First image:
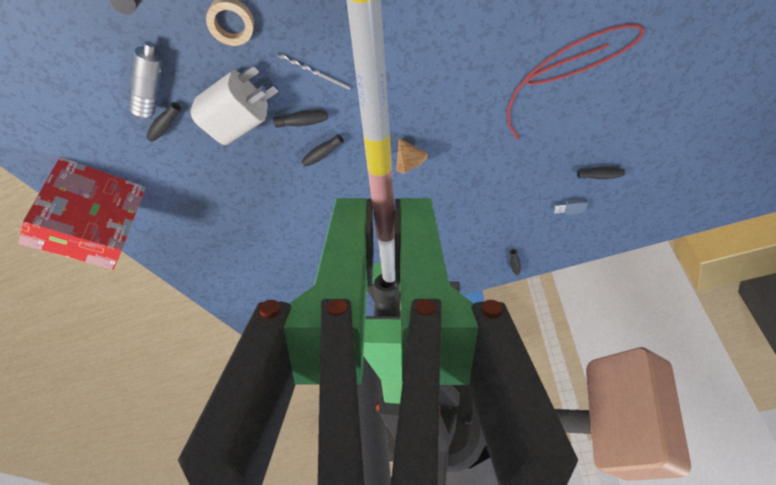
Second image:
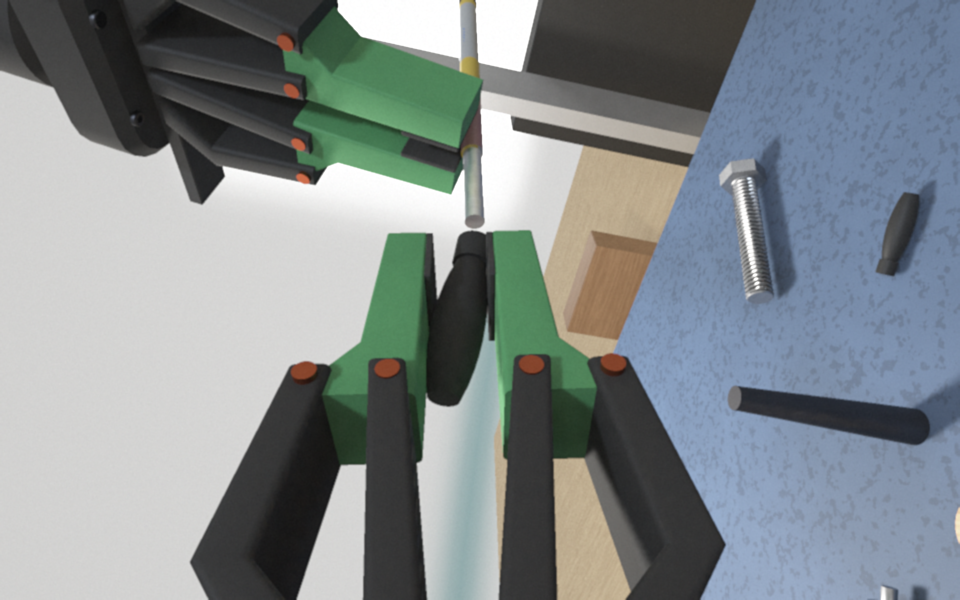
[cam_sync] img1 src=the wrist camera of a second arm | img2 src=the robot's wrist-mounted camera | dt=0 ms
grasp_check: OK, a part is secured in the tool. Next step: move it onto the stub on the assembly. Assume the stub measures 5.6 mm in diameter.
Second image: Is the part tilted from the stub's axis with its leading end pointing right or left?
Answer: right

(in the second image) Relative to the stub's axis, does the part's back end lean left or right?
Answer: left
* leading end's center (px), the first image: (386, 282)
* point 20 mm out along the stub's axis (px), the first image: (392, 299)
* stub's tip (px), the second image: (474, 221)
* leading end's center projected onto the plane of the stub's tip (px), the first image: (385, 275)

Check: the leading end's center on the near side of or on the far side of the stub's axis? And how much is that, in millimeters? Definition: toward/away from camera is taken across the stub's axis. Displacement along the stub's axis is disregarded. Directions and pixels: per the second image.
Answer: 2 mm to the far side

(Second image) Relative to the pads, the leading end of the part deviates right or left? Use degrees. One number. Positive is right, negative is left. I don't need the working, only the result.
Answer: +10
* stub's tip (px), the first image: (390, 275)
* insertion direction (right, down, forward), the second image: [-0.03, -0.79, 0.61]
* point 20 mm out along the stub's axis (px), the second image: (476, 279)
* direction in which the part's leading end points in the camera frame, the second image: [0.14, -0.78, 0.61]
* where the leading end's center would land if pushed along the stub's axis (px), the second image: (474, 226)
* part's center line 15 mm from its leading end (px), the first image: (387, 305)
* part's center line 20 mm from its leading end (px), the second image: (463, 301)
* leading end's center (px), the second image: (475, 242)

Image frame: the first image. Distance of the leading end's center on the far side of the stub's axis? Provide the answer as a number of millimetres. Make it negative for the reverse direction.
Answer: 0

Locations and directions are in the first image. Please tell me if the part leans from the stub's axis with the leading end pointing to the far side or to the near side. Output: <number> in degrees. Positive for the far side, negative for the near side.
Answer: +10
